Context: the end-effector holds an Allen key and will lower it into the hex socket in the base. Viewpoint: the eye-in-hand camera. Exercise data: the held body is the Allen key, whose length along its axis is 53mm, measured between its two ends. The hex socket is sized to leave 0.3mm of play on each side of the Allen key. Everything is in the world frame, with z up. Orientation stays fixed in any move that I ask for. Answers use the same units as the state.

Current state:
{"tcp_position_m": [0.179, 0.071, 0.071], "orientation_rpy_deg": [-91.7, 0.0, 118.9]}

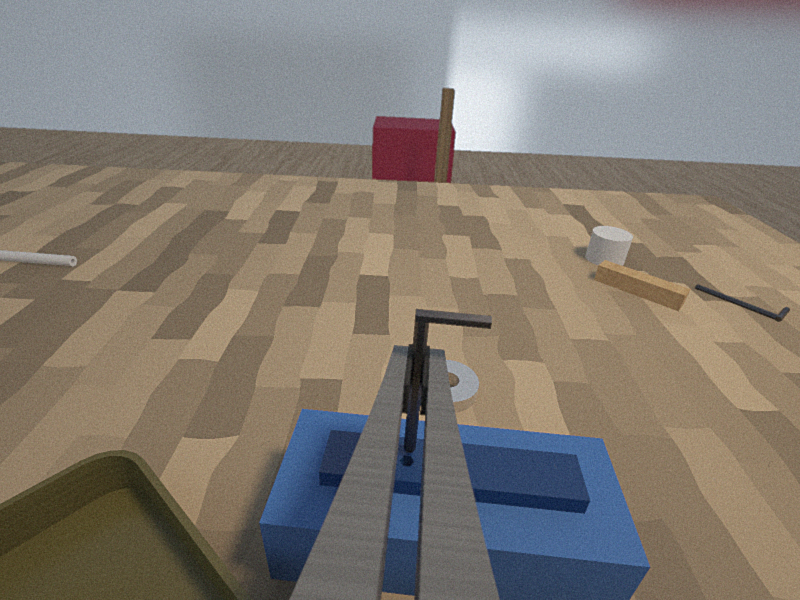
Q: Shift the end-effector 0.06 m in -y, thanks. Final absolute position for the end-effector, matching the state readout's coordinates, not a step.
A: [0.179, 0.011, 0.071]
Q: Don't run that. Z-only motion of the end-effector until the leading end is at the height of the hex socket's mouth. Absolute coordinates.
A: [0.179, 0.071, 0.069]
